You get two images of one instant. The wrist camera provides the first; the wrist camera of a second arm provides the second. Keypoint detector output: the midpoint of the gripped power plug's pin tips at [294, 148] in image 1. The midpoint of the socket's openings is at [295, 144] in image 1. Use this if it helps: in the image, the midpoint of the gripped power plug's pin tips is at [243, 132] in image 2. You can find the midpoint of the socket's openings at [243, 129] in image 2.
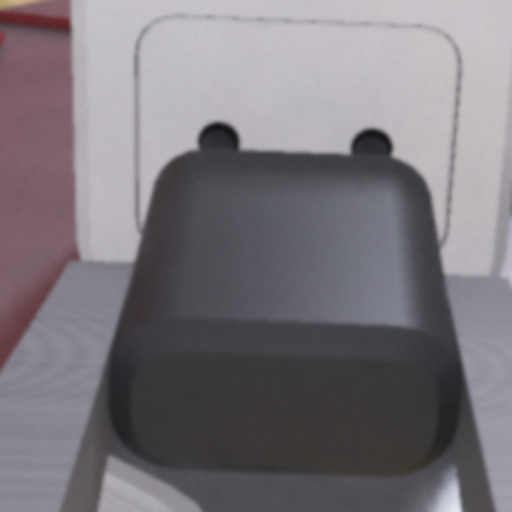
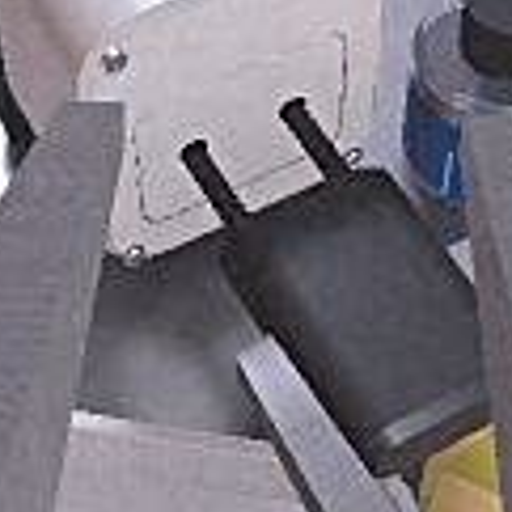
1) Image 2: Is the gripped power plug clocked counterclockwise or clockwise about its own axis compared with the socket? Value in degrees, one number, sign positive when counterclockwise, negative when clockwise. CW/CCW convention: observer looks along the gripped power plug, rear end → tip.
0
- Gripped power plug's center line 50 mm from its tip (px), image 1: [287, 335]
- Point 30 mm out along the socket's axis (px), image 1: [291, 245]
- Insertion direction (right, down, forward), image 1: [-0.01, -0.42, 0.91]
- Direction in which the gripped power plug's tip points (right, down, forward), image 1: [-0.01, -0.42, 0.91]
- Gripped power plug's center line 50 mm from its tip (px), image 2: [401, 357]
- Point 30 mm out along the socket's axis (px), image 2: [334, 260]
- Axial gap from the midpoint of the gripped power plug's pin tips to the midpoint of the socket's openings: 0.2 mm
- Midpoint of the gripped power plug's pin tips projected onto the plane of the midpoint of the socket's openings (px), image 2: [242, 131]
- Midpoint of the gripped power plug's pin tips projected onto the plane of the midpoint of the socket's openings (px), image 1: [294, 147]
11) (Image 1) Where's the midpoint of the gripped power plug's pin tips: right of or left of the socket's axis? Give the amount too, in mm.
Left, 0.1 mm
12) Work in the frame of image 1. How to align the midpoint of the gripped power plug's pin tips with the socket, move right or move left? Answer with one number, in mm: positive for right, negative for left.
0.1
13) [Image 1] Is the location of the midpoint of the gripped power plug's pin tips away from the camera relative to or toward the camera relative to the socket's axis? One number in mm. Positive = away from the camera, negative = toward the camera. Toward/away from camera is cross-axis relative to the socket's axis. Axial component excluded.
0.4
